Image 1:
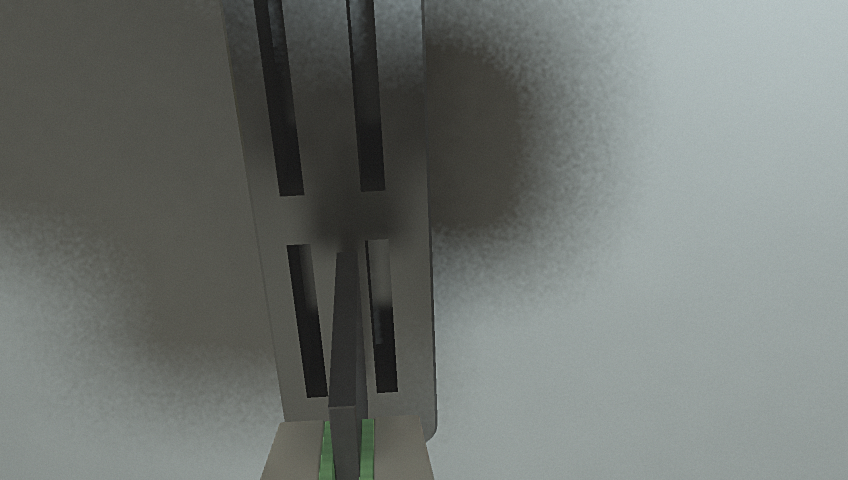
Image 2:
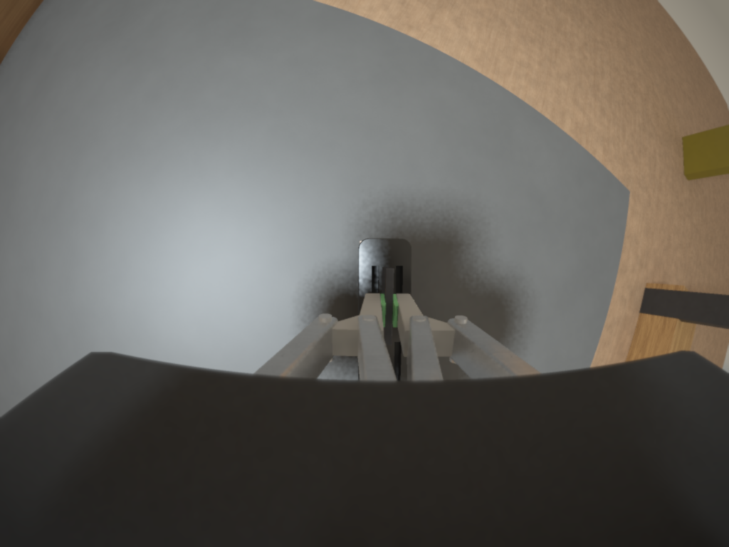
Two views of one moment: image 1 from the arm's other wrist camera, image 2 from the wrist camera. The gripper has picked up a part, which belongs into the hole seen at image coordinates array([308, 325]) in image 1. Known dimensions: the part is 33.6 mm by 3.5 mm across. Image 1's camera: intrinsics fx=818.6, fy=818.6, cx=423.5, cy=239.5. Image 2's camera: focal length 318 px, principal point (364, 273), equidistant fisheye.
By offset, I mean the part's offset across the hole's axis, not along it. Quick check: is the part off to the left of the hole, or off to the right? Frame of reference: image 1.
It's off to the right.
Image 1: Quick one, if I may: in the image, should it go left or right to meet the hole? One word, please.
left
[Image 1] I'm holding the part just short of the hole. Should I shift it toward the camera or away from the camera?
I should shift it away from the camera.
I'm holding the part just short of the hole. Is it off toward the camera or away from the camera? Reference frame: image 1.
It's off toward the camera.
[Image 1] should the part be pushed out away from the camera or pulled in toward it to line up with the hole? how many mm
pushed out away from the camera, 2 mm
